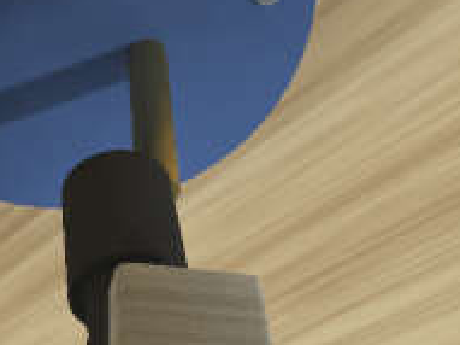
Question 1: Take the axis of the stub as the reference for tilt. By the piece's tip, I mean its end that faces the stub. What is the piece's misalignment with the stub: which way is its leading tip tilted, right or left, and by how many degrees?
Left, 3.8 degrees

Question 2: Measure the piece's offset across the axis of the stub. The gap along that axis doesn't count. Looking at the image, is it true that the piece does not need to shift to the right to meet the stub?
No

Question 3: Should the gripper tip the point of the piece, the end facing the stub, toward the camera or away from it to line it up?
Toward the camera

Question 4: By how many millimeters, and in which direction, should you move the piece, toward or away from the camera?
1.3 mm away from the camera

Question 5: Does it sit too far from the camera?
No.
